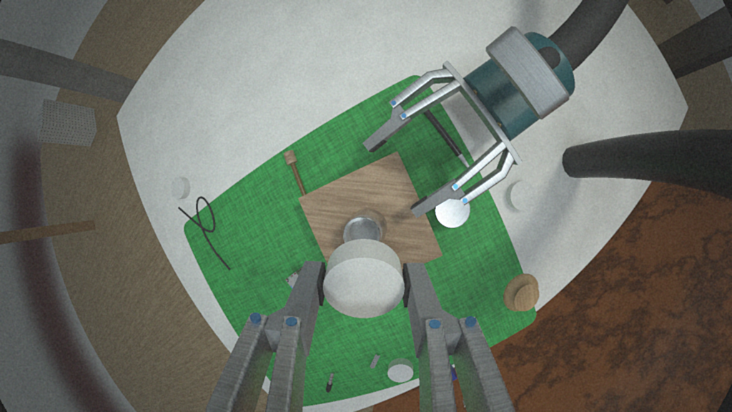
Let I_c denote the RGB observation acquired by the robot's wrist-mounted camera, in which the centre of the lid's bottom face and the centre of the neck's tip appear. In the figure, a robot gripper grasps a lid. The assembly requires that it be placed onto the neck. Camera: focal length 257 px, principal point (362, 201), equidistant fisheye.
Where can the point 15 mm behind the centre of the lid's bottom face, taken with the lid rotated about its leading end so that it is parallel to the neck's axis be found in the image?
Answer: (359, 279)

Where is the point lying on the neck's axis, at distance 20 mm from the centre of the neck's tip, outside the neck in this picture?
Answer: (358, 240)

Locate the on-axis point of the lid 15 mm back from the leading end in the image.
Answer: (363, 287)

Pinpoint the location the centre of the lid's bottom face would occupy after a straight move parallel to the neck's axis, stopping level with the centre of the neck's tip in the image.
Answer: (378, 237)

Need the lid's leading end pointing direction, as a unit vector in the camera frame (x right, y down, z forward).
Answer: [0.02, -0.37, 0.93]

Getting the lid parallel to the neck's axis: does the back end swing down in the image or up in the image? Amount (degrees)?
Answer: up, 19 degrees

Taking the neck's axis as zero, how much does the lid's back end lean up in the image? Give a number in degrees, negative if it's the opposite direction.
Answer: -19

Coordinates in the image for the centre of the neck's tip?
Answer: (361, 235)

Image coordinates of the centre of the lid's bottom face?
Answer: (364, 270)

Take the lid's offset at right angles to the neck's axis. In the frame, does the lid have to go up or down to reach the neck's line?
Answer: It has to go up in the frame.

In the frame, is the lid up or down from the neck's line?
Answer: It's down from the line in the frame.

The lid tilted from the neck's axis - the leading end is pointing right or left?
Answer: left

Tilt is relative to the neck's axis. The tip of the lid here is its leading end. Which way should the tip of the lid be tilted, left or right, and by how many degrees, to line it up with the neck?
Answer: Right, 7 degrees
